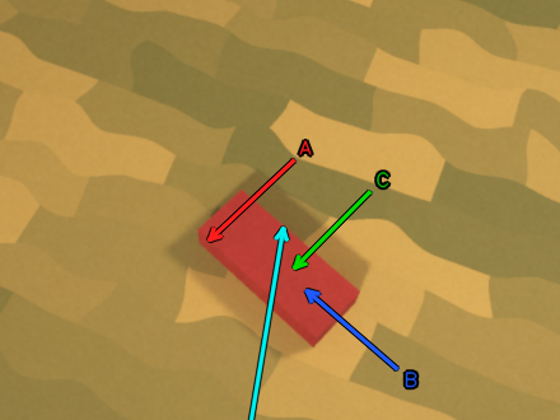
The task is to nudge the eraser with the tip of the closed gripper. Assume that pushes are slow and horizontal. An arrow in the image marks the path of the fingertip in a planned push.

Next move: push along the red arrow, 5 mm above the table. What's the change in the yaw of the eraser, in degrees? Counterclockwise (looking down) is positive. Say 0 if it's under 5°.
38
